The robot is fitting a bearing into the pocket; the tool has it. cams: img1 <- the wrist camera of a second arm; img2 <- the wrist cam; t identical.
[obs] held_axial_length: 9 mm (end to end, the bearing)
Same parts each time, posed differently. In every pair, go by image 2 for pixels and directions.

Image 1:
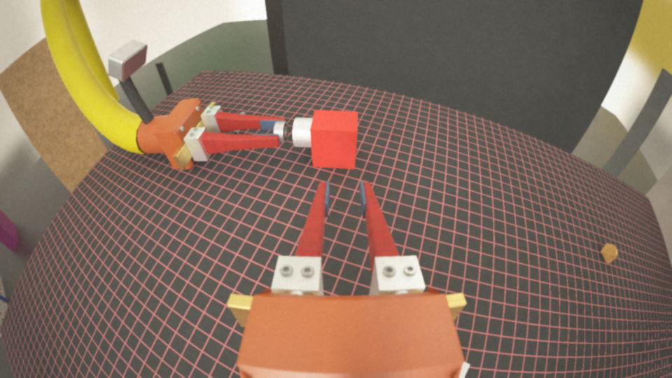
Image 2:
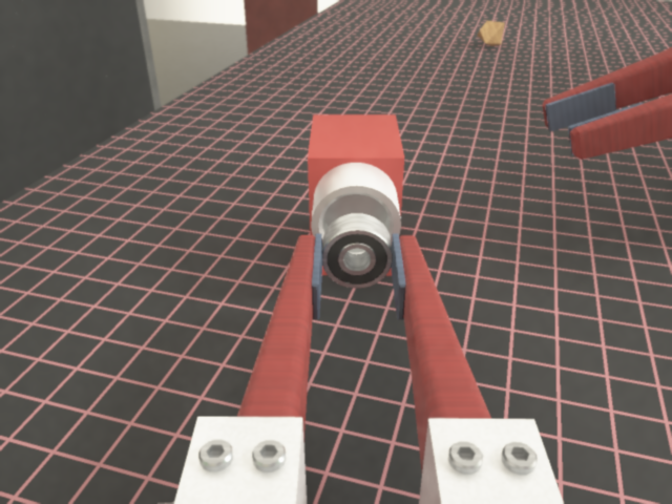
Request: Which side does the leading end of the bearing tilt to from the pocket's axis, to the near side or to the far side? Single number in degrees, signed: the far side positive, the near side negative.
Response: 0

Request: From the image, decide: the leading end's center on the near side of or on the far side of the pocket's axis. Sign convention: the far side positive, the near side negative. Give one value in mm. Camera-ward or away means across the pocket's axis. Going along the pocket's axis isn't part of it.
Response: 0.0
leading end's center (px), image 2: [356, 243]
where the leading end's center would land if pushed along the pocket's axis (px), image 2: [356, 226]
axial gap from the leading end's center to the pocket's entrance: 10.0 mm

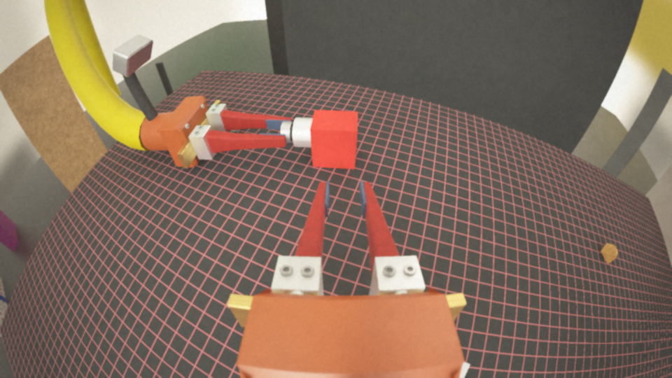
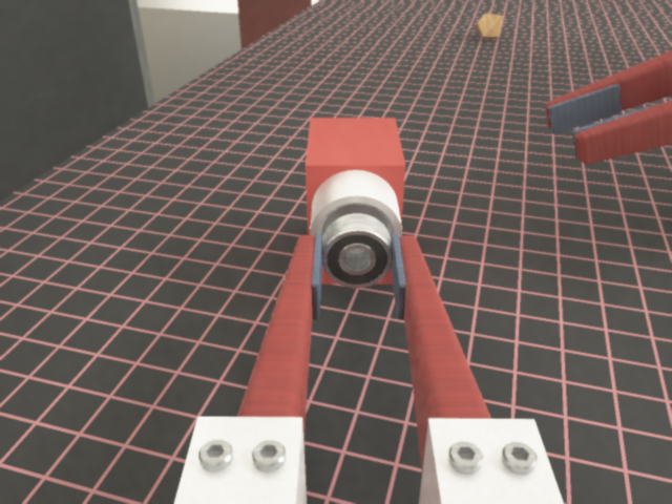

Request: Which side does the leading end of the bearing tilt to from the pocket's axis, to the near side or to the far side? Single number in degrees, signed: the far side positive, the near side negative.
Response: 0

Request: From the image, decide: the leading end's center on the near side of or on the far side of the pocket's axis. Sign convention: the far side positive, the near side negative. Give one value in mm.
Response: 0.0
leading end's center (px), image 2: [356, 243]
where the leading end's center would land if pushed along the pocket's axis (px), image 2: [356, 236]
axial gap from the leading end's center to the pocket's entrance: 3.7 mm

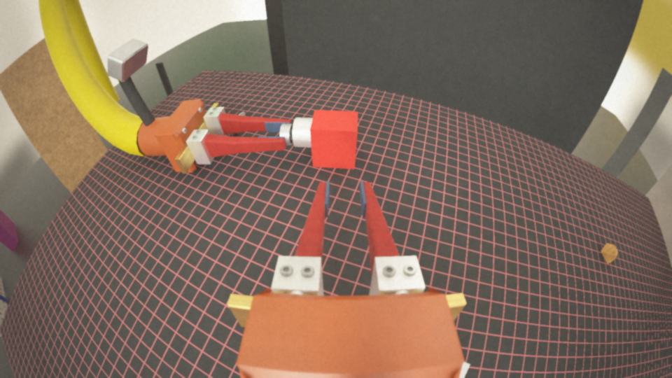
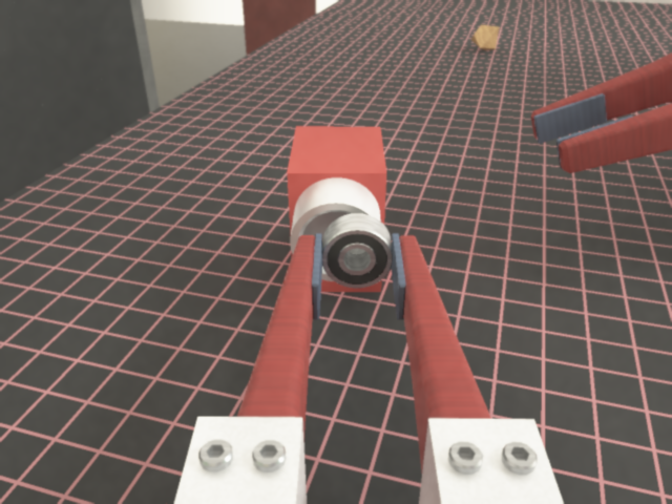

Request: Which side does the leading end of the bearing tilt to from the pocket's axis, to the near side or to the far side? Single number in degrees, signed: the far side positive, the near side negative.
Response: 0

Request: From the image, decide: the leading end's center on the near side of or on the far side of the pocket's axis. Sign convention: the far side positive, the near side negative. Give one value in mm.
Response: -1.7
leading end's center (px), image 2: [356, 243]
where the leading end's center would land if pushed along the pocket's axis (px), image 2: [356, 238]
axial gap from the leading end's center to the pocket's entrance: 2.6 mm
